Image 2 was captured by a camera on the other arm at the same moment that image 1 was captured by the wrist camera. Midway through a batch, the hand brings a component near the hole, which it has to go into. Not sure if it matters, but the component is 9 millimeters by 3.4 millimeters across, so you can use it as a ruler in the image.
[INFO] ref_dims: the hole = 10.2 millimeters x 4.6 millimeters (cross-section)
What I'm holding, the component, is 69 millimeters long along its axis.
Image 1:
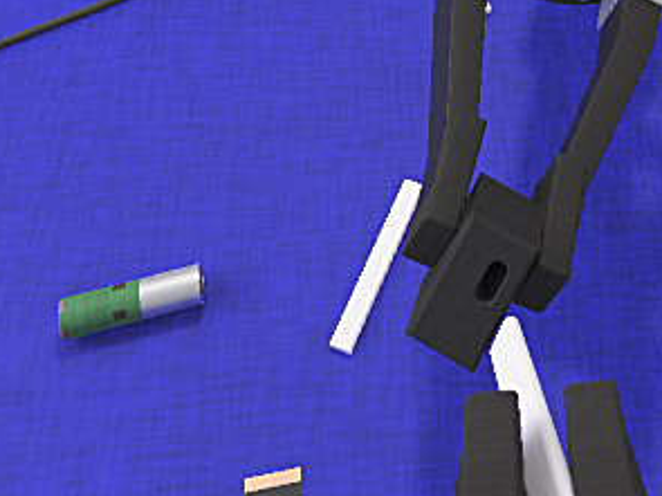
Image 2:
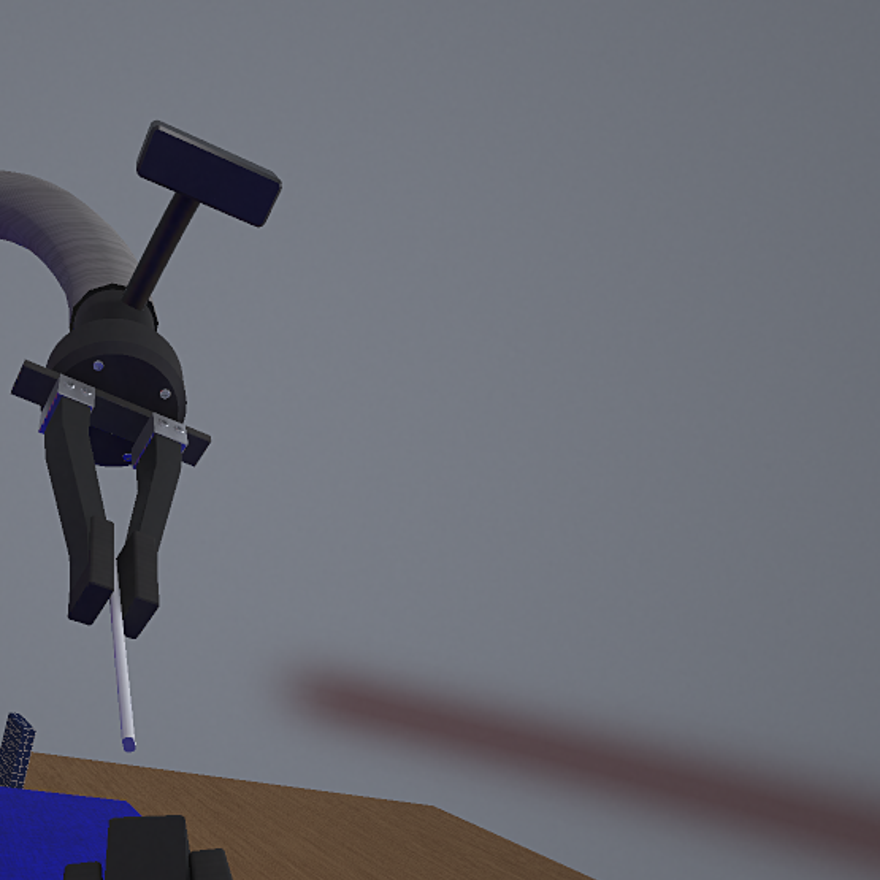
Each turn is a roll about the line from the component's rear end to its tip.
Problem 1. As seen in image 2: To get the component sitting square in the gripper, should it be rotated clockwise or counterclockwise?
clockwise
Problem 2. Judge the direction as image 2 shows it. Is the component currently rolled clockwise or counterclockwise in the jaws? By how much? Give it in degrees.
counterclockwise, 32 degrees
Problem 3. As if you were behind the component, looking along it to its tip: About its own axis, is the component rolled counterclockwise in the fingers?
no
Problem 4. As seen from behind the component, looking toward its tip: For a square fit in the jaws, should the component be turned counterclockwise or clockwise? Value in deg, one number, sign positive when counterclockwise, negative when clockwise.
32
